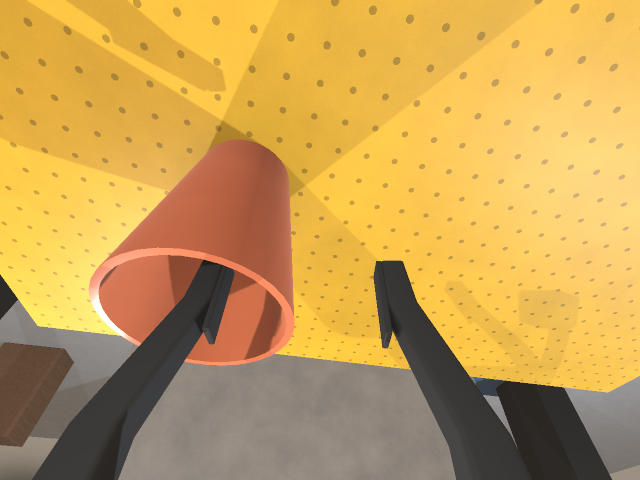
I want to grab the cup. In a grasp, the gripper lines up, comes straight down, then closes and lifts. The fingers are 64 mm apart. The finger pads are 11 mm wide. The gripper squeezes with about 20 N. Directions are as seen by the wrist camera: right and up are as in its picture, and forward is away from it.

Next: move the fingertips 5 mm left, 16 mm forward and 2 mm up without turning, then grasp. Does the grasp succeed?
Yes.

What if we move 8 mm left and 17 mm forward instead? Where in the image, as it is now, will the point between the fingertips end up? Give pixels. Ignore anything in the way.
(289, 264)

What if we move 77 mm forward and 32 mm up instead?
(309, 211)
